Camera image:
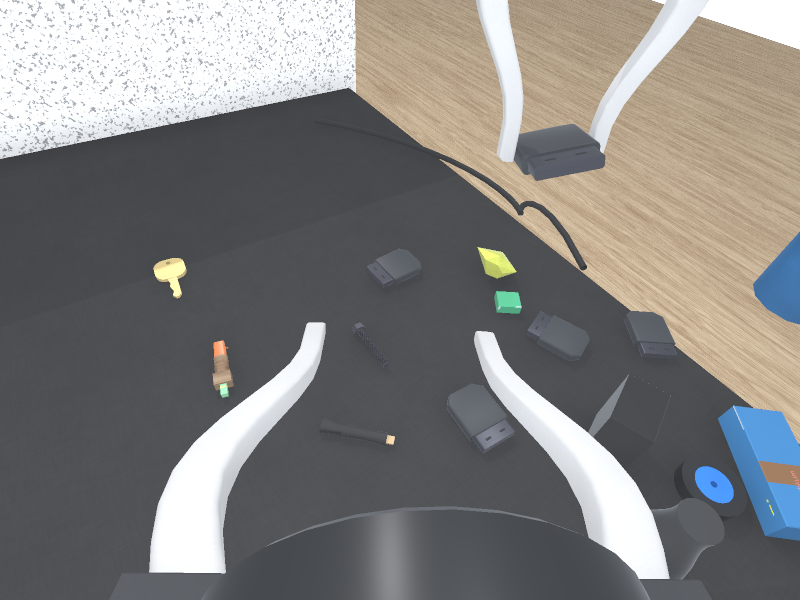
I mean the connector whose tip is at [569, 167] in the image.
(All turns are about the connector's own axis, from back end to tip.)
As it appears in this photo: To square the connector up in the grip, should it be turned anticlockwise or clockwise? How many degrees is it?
Clockwise, 14.7°
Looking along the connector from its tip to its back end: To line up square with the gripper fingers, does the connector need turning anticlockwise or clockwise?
Clockwise
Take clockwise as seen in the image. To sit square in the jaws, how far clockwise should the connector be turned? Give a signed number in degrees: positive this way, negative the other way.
14.7
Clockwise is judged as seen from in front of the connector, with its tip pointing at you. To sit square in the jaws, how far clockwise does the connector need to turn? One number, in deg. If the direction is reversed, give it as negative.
14.7
